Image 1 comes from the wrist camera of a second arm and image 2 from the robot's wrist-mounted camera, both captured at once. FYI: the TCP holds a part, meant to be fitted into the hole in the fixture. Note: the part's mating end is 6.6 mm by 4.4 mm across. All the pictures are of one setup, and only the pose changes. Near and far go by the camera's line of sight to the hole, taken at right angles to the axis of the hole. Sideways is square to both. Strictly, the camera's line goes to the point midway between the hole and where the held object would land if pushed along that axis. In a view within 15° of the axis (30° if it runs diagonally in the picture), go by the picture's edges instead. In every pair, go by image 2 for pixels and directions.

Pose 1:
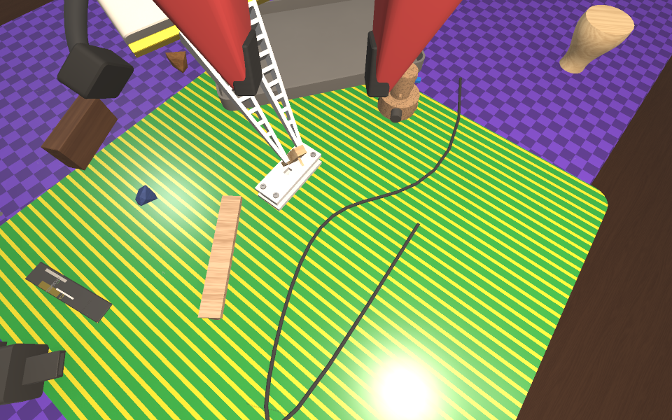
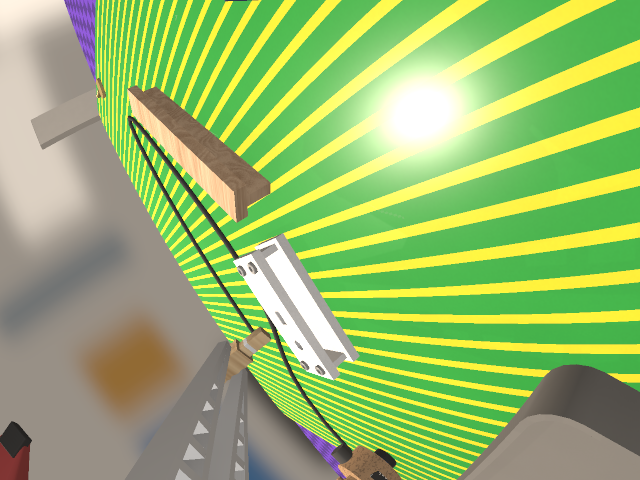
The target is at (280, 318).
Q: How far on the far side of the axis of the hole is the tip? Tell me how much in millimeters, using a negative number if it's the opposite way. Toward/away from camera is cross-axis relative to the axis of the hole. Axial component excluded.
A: -2
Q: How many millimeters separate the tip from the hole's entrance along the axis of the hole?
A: 10 mm

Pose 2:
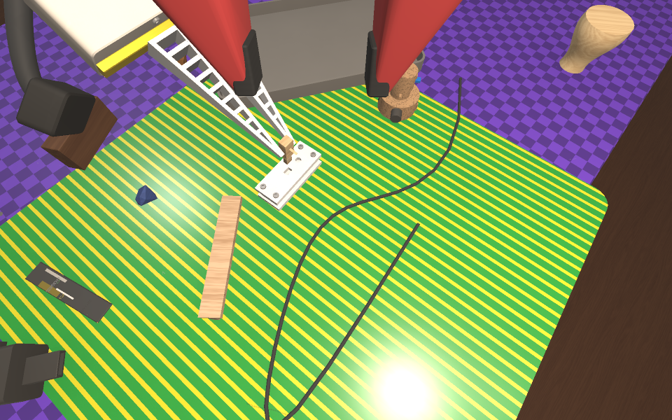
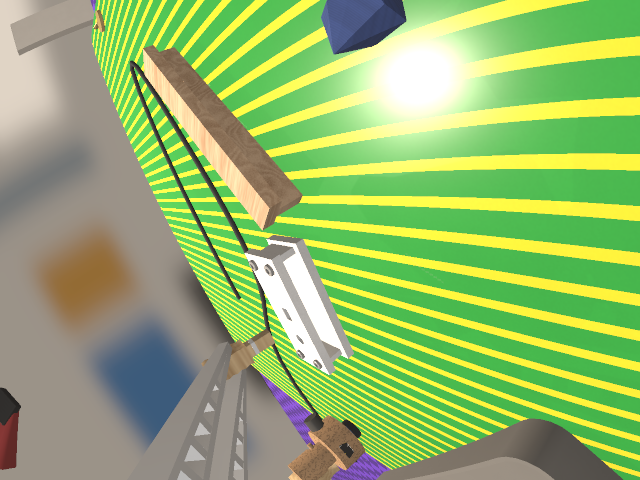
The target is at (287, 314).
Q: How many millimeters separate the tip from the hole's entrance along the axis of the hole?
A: 12 mm

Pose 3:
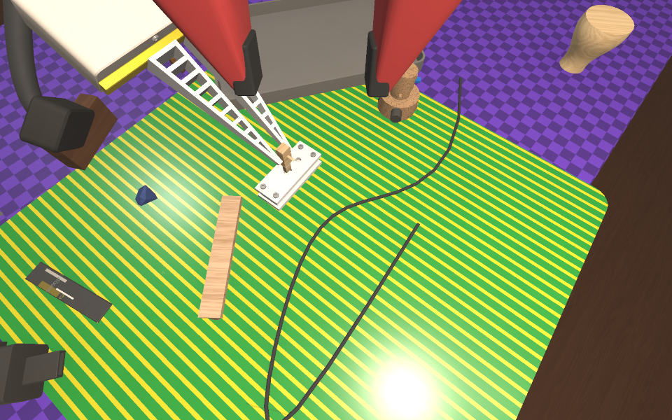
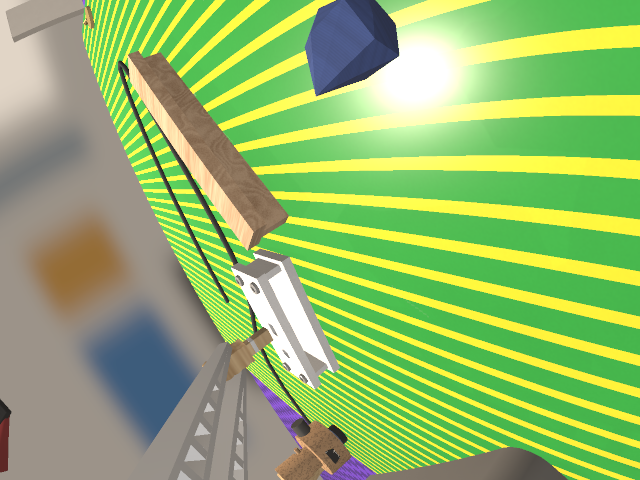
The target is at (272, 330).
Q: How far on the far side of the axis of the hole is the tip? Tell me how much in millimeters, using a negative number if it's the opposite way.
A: 0
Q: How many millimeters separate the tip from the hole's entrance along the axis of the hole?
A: 3 mm

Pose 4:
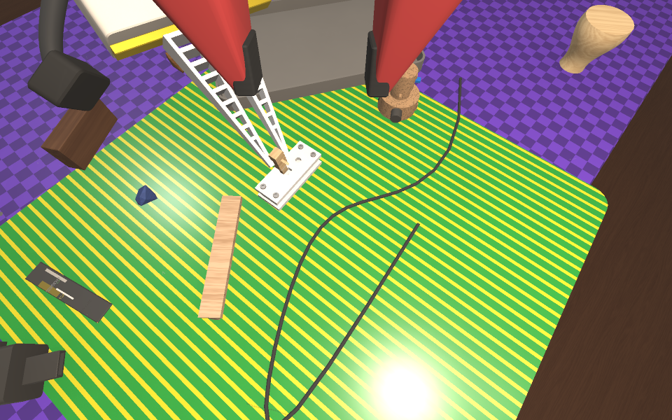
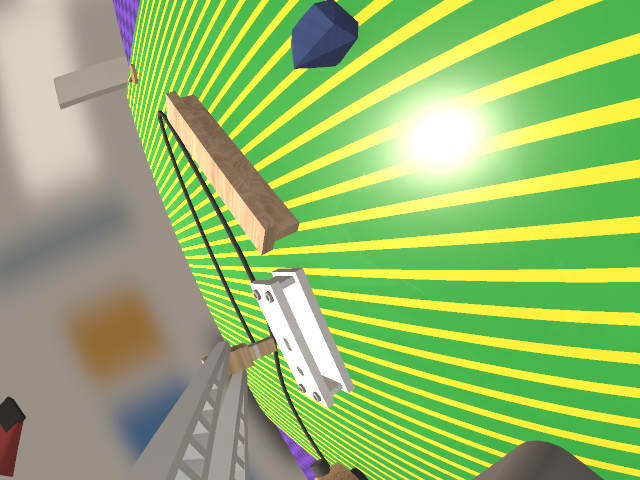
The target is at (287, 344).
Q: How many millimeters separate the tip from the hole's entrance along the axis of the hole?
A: 6 mm

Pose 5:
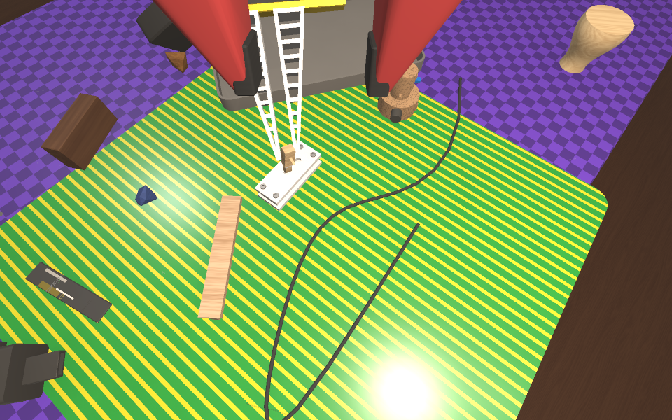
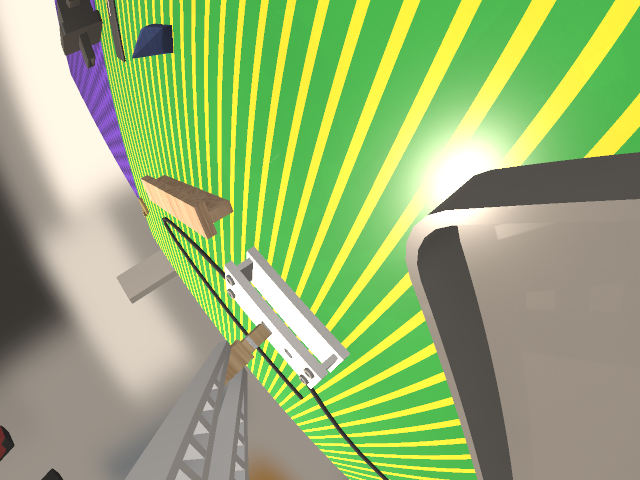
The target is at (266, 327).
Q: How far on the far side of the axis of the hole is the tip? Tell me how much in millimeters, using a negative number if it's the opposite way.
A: 0
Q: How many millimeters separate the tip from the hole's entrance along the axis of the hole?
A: 1 mm

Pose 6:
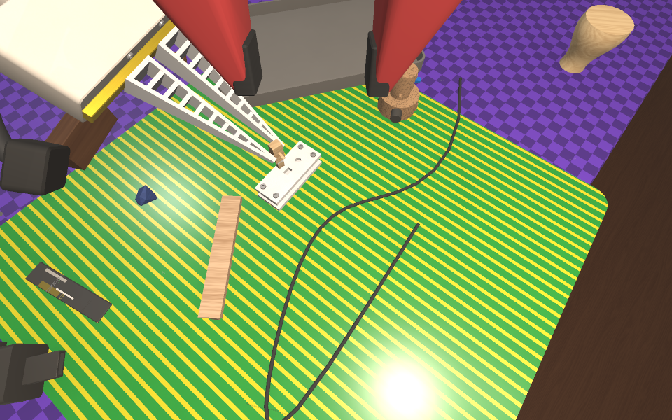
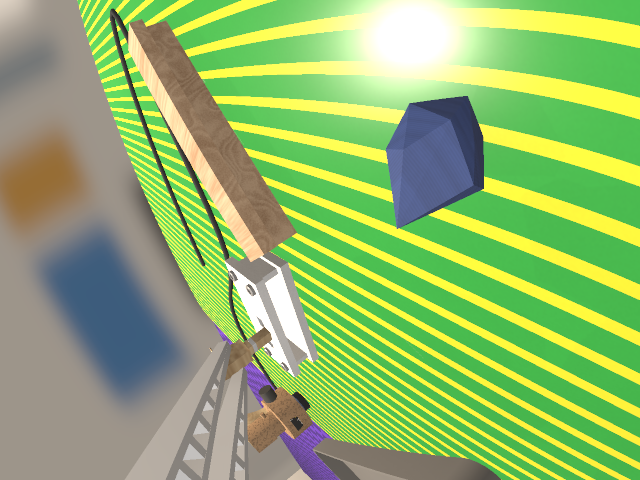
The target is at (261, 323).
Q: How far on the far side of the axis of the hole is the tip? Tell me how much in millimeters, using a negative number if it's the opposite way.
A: -6
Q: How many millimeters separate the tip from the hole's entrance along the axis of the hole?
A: 1 mm
